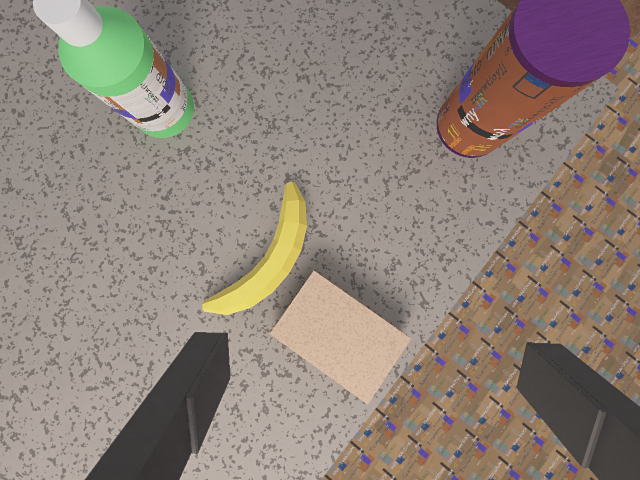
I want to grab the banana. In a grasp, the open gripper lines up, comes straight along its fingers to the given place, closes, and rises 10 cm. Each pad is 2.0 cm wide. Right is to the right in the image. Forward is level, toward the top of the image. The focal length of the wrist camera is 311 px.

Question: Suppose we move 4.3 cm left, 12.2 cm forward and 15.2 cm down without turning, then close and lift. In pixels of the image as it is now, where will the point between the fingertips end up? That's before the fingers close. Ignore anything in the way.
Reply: [295, 169]

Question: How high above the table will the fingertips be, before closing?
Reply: 1.7 cm

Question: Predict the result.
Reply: The fingers miss it, and close on air.
